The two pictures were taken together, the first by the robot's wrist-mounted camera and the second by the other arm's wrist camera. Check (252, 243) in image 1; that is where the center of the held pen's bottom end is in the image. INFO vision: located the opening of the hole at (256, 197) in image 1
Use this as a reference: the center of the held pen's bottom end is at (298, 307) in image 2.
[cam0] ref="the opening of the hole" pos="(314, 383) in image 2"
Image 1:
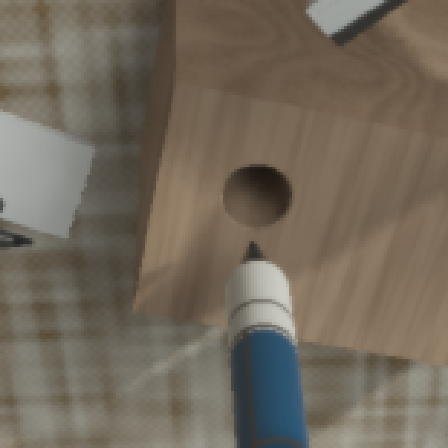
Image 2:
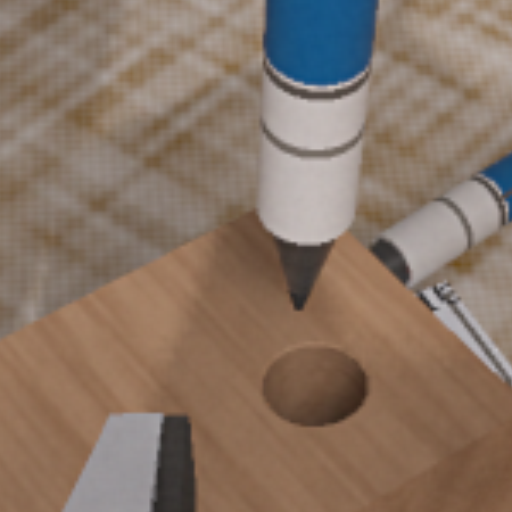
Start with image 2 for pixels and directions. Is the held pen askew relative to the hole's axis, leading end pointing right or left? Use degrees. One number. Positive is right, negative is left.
-4

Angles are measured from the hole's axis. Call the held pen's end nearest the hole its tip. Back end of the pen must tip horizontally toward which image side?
Left

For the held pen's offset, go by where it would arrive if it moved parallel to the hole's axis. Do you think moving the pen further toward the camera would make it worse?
No

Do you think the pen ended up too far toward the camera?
No

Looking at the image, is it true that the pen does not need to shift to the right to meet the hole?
No

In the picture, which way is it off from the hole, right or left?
left

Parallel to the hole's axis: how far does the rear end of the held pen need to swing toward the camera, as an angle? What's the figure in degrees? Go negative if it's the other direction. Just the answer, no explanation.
-5

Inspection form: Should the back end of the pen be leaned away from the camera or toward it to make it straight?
The back end should be leaned 5° away from the camera.
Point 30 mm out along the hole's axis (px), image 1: (262, 294)
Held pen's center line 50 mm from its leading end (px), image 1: (267, 395)
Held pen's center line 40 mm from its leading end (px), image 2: (318, 43)
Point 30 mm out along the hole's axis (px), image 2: (310, 193)
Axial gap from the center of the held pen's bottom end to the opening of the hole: 9.7 mm
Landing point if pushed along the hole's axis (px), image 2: (300, 364)
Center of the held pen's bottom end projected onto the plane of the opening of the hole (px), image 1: (251, 214)

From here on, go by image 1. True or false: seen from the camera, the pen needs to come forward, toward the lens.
True

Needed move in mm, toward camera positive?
3.1 mm
